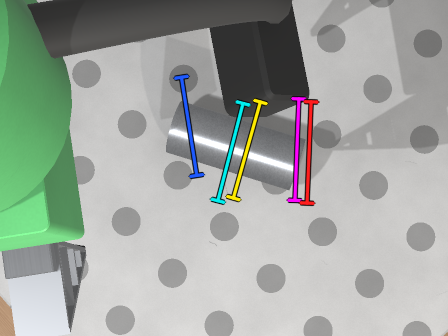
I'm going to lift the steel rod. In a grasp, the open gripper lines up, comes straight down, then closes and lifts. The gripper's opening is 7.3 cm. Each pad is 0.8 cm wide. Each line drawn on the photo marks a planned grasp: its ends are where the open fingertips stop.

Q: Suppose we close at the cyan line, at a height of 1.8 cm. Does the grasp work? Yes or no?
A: Yes
